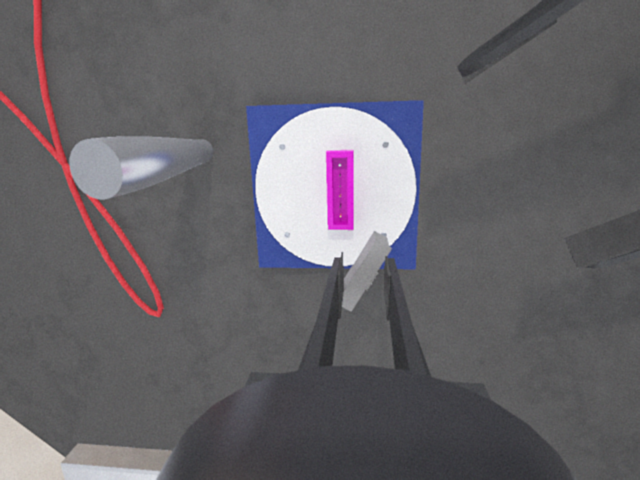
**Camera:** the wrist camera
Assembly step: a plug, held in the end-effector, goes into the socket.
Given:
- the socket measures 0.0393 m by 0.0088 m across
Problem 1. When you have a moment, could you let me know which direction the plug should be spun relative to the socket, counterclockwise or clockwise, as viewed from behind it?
Counterclockwise
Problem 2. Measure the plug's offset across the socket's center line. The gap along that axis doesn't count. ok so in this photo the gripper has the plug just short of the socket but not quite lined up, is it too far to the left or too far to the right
too far to the right
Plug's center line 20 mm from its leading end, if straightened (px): x=363, y=277
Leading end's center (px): x=362, y=262
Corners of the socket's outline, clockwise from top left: x=331, y=157, x=347, y=157, x=347, y=224, x=332, y=224
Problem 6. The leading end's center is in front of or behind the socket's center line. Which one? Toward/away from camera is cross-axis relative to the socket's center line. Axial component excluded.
Behind
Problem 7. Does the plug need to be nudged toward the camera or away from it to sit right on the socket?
Toward it
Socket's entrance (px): x=339, y=191
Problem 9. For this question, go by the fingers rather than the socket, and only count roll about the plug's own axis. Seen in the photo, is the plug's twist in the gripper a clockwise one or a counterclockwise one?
It's a clockwise twist.
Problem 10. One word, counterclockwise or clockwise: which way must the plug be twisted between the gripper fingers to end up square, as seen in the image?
counterclockwise
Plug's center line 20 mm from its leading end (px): x=363, y=277
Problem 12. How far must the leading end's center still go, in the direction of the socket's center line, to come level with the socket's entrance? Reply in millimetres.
Can't tell exactly from nearly end-on: probably 0 to 23 mm. A look from the side would help.
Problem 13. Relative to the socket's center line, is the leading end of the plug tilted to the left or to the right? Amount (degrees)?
0°
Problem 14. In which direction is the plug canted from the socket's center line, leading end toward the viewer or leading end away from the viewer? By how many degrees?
0°
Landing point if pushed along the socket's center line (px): x=362, y=253
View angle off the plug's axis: 22°
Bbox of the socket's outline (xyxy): [331, 157, 347, 224]
